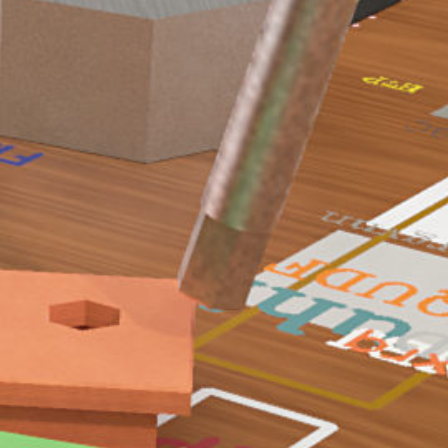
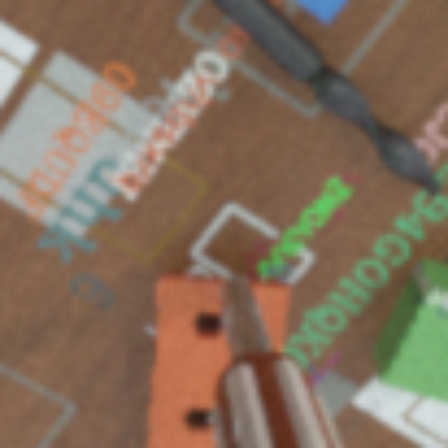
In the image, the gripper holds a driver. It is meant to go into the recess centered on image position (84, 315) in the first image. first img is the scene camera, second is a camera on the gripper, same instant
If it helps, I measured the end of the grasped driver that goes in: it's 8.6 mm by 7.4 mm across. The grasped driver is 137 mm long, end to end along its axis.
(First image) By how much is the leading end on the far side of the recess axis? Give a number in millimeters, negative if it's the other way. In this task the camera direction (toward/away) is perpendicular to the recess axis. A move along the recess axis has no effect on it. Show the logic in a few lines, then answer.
The first image: leading end at (209, 295), recess at (84, 315)
The second image: leading end at (234, 290), recess at (208, 326)
Let g be the gap along the axis, d the offset away from the first image's camera, and s the offset to the right in the first image
s ≈ 13.6 mm
In the first image it looks 2.7 mm out along the axis: 0.93 g + 0.38 d - 0.01 s = 2.7
In the second image it looks 6.4 mm across the axis (right is positive): -1.0 d + 0.09 s = 6.4
Solving: g = 5.2 mm, d = -5.2 mm
Final answer: -5.2
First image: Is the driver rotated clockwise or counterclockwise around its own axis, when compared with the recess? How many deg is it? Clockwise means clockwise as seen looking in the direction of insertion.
counterclockwise, 3°
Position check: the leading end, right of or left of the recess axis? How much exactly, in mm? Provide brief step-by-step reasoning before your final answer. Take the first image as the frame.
Leading end at (209, 295), recess at (84, 315)
Gap along the axis ≈ 5.2 mm
Pushed straight in, it lands at (206, 339)
Its miss has a component of 123.7 px right
Scale that way ≈ 9.08 px/mm
Offset = 123.7 / 9.08 = 13.6 mm
Final answer: right, 13.6 mm
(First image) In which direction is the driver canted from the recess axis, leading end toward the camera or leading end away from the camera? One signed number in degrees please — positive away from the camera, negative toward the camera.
+1
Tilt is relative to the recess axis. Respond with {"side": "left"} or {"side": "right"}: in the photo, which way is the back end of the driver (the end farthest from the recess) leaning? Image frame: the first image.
{"side": "right"}
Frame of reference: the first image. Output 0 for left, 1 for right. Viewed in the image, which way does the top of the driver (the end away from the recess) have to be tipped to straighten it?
0
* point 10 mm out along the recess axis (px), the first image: (87, 231)
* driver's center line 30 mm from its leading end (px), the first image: (297, 47)
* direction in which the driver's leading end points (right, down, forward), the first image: [-0.28, 0.88, 0.38]
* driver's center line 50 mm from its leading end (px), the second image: (253, 359)
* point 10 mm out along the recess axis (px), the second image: (208, 348)
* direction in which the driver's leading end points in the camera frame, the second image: [-0.05, -0.28, 0.96]
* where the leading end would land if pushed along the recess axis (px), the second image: (234, 279)
